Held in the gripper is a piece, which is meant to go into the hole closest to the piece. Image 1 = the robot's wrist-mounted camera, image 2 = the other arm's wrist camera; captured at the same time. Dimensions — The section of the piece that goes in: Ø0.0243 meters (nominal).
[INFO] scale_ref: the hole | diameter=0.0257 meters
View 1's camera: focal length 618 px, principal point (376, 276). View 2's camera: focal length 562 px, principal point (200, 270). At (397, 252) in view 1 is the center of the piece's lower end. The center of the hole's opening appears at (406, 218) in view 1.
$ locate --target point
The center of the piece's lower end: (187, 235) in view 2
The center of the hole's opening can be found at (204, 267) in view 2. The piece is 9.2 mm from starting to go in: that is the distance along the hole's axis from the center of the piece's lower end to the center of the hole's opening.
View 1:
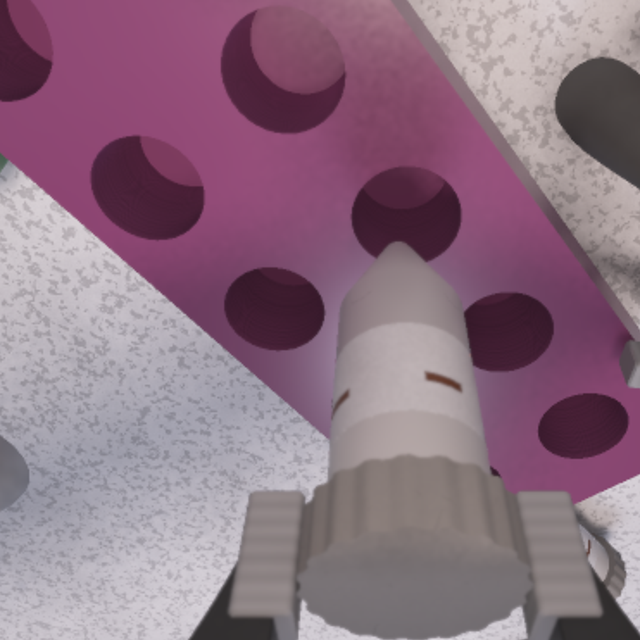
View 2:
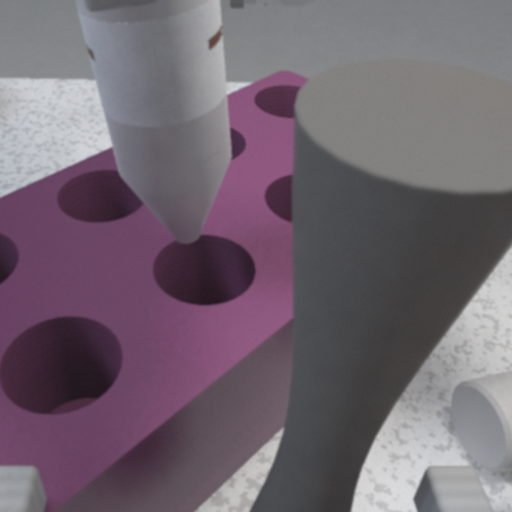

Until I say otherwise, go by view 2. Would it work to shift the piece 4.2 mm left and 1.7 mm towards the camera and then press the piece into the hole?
Not yet. That move goes the wrong way. Swing the piece's rear end 7 degrees right, pivoting on its tip. Shift the piece 4.2 mm right and 1.7 mm towards the camera. Then guide it straight in.
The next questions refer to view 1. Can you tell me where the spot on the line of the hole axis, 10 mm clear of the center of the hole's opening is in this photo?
(407, 238)
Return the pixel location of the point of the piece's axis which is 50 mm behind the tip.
(406, 435)
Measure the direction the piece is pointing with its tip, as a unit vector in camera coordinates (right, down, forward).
[0.00, -0.61, 0.79]
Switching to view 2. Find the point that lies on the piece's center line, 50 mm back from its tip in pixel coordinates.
(152, 24)
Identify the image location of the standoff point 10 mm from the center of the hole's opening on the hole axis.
(204, 237)
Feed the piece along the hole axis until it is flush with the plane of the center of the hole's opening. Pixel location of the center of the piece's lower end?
(187, 263)
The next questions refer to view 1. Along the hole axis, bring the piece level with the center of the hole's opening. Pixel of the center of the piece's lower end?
(397, 234)
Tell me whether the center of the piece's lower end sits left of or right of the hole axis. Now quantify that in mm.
left, 2.3 mm
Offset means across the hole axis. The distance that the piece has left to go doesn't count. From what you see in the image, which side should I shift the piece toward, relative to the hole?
The right
